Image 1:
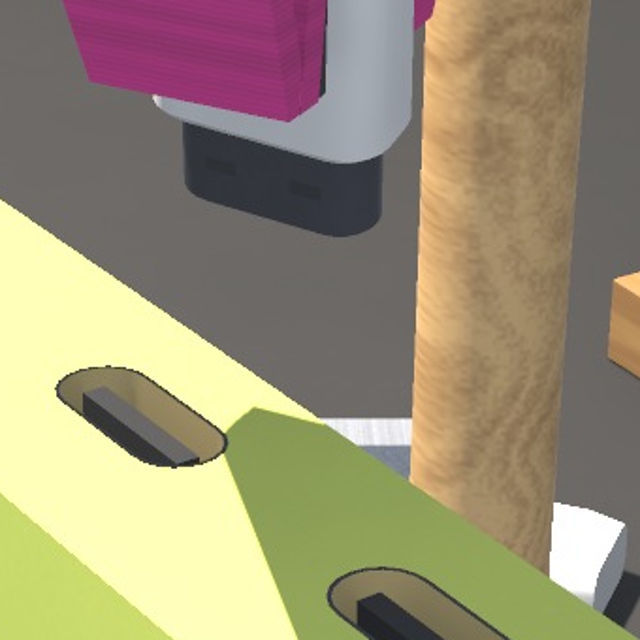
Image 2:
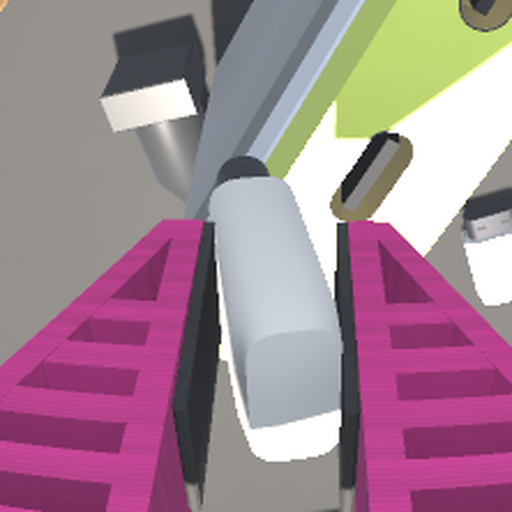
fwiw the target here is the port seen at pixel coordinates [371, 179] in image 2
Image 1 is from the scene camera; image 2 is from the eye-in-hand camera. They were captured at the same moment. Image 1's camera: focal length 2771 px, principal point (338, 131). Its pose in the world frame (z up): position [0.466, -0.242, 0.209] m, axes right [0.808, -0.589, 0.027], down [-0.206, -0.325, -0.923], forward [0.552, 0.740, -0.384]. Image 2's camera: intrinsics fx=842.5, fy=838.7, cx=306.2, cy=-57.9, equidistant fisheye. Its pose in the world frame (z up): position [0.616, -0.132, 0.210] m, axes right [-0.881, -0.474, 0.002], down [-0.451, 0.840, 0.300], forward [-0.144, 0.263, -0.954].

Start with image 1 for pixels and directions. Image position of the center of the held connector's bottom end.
(282, 196)
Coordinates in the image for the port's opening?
(140, 415)
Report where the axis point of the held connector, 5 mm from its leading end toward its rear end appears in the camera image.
(281, 148)
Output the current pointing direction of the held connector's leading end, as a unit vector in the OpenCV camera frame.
[0.00, 0.82, 0.57]
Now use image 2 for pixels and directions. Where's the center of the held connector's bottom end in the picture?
(244, 210)
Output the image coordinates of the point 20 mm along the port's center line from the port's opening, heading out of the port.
(381, 260)
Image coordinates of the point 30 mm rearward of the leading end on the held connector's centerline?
(281, 348)
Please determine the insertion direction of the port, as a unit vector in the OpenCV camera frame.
[0.00, -0.30, 0.95]
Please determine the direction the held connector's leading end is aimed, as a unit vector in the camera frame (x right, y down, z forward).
[-0.20, -0.23, 0.95]
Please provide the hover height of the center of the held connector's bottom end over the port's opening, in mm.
12.9 mm
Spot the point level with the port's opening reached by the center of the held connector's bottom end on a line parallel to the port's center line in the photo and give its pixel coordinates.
(249, 161)
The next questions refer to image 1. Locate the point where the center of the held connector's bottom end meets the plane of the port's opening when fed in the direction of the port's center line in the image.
(279, 333)
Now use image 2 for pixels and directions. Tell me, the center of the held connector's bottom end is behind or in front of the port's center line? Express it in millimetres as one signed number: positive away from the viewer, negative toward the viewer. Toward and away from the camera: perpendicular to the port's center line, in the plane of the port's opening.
-3.5
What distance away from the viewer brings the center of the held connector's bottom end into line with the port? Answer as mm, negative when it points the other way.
3.5
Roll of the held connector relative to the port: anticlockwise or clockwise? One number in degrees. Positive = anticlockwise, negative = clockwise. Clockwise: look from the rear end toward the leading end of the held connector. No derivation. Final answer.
28.3
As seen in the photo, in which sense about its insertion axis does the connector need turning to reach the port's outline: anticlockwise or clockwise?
clockwise
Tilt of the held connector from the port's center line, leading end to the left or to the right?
left
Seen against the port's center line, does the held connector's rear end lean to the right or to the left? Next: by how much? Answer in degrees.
right, 11.3 degrees
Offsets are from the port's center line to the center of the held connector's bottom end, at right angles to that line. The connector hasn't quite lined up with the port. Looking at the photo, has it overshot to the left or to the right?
It has overshot to the left.
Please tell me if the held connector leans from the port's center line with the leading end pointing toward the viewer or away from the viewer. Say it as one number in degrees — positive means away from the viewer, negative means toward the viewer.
3.9
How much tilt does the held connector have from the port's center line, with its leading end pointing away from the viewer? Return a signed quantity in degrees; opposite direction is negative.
3.9
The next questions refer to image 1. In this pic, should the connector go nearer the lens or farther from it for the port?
Nearer
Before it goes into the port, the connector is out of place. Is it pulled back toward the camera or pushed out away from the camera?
Pushed out
